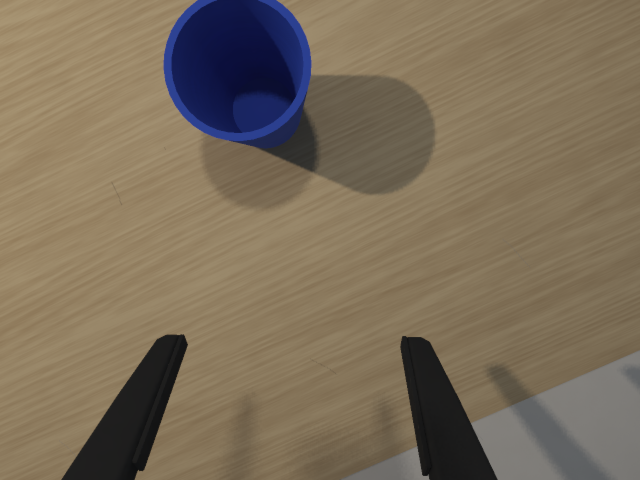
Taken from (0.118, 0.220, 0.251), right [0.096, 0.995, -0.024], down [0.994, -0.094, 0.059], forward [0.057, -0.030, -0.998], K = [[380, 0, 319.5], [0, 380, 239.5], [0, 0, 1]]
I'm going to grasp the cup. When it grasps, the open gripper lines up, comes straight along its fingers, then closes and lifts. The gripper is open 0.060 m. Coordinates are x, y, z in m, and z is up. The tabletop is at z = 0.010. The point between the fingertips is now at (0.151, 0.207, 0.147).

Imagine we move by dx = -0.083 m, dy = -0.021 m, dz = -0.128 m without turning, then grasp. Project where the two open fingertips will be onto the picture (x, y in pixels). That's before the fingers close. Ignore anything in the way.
(215, 140) and (314, 140)

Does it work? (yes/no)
no

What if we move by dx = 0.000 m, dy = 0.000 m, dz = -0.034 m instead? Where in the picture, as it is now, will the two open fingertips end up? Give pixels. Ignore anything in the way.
(221, 309) and (383, 310)
